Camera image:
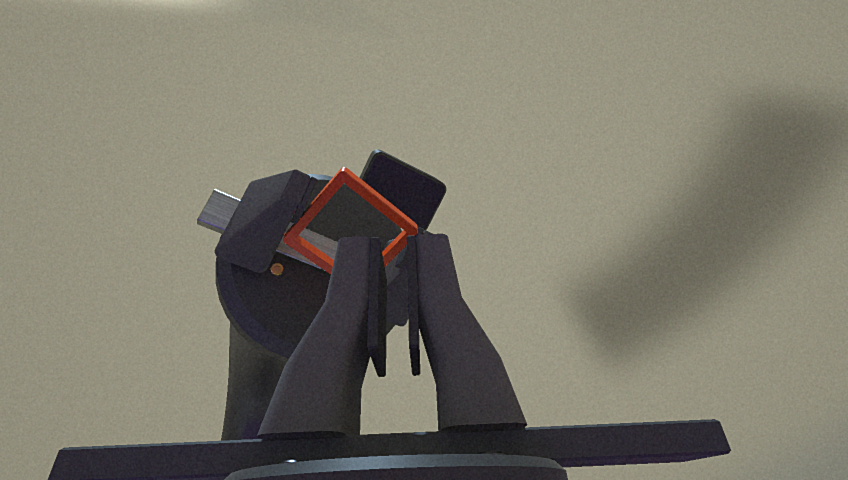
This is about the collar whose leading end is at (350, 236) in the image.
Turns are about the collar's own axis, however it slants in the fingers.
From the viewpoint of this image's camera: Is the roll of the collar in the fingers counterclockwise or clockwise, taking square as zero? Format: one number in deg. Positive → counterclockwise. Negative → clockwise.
-13
